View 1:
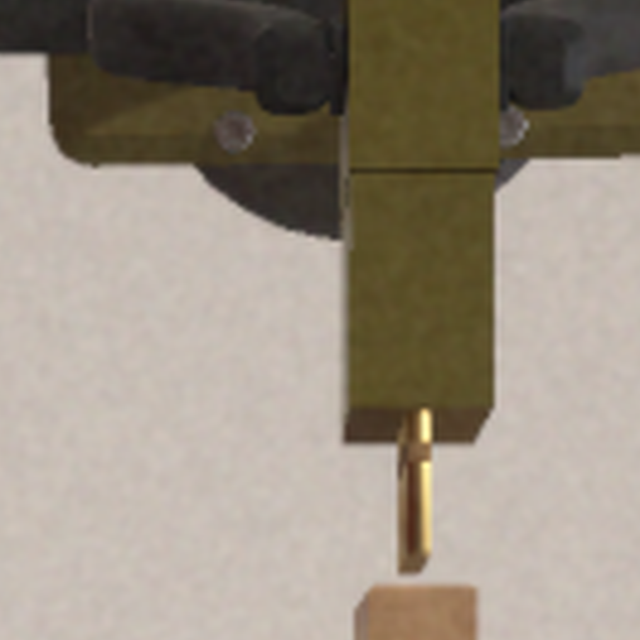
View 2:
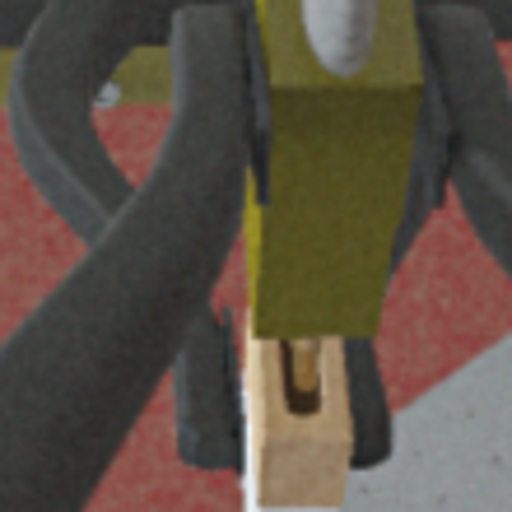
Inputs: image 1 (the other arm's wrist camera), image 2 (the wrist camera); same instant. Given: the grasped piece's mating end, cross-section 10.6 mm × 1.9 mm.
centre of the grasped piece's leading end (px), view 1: (413, 565)
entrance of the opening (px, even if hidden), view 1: (413, 595)
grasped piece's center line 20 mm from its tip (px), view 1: (414, 305)
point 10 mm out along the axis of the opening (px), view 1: (413, 464)
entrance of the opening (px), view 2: (300, 359)
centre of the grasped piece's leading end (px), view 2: (302, 343)
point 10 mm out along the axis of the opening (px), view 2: (307, 293)
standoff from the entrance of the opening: 2.3 mm
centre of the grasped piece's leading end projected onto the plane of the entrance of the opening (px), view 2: (300, 358)
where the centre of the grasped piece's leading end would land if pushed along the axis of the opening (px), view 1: (413, 595)
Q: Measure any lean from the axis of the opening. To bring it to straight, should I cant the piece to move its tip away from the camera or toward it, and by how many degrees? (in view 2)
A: Tip toward the camera, 2.7°
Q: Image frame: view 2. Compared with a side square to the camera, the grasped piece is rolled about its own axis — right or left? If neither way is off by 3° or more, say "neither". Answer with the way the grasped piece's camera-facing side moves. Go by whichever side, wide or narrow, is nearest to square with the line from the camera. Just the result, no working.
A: right
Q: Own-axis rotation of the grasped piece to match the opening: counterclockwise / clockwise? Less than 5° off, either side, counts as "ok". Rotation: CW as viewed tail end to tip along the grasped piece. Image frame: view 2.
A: ok
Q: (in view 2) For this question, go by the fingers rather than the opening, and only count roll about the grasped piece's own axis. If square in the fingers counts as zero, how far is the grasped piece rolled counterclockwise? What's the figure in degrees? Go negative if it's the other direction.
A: 1.7
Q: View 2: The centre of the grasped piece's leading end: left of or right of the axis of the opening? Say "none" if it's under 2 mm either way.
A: none
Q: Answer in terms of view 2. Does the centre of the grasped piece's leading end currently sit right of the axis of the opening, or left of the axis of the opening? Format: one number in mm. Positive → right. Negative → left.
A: 0.0
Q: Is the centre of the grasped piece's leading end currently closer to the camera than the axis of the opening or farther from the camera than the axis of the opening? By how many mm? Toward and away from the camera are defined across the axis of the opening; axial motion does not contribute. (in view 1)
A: 0.1 mm closer
